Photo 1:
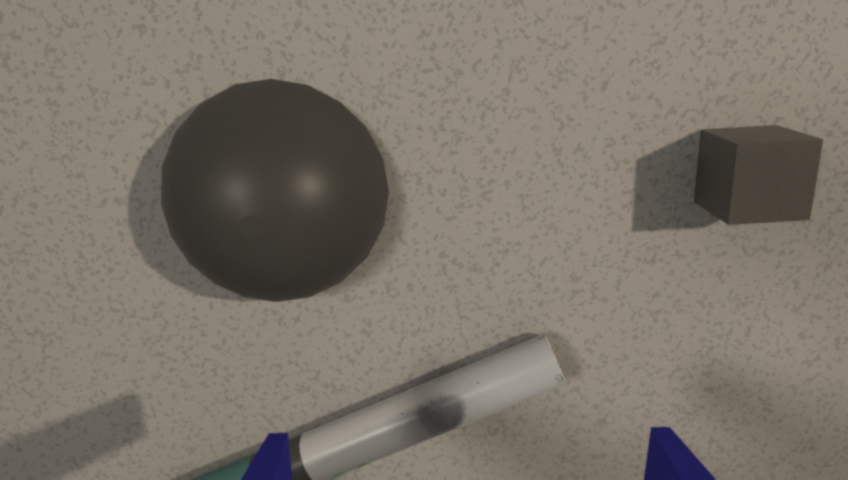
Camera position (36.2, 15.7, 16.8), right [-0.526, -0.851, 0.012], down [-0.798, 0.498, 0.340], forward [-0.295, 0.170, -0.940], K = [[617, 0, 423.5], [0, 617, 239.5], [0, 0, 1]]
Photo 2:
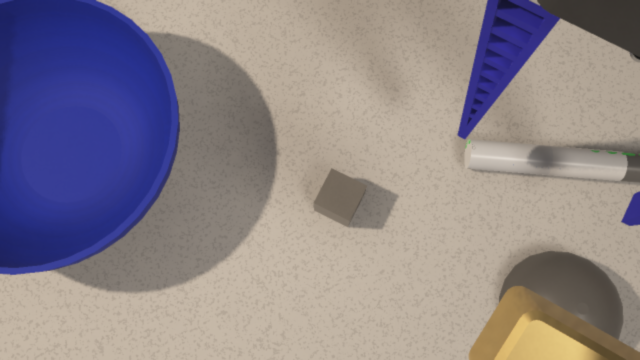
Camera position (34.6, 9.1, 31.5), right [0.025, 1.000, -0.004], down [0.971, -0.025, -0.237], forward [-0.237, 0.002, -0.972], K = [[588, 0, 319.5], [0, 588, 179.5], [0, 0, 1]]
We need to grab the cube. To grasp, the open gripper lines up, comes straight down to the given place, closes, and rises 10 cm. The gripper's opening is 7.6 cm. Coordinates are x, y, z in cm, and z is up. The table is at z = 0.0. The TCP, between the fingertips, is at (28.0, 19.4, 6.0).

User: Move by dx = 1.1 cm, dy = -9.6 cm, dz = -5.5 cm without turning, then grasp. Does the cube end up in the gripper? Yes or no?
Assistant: Yes

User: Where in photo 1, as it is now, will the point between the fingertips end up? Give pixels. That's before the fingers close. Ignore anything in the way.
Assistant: (745, 132)

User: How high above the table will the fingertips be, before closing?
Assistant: 0.5 cm
